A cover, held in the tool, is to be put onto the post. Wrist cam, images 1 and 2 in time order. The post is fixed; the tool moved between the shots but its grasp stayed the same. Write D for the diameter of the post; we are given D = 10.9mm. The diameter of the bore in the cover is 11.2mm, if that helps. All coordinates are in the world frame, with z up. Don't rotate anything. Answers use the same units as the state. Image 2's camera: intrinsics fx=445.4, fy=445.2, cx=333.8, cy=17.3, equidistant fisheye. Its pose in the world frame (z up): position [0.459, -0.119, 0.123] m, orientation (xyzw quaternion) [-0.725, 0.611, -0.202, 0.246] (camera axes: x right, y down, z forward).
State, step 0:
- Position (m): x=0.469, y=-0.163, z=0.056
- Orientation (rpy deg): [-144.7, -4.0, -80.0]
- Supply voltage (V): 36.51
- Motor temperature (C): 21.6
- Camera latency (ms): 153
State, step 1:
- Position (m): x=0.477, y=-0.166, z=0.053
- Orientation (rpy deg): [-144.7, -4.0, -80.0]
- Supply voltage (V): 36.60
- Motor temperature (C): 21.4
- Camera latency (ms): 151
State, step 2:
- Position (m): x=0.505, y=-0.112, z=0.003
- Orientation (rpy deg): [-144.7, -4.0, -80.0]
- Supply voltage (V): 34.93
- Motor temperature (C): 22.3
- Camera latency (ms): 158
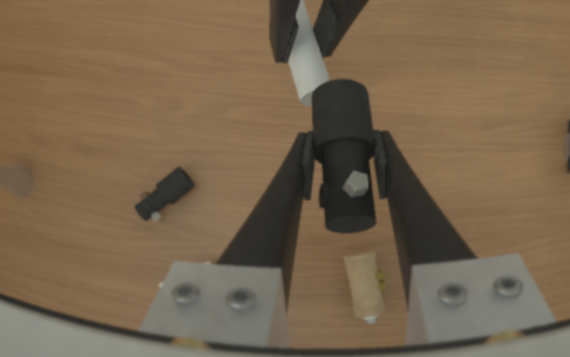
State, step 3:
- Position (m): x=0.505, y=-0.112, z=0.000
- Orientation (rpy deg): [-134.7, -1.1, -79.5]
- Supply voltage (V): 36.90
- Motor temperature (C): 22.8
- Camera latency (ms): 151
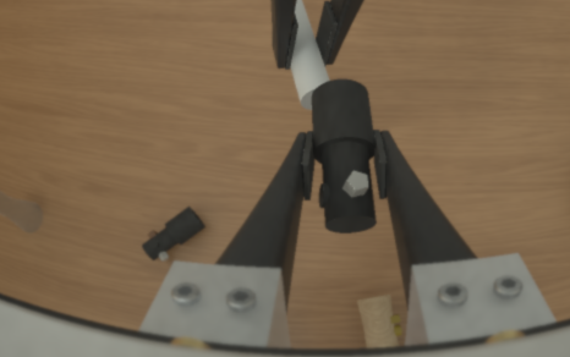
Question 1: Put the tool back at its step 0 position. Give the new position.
x=0.469, y=-0.163, z=0.056
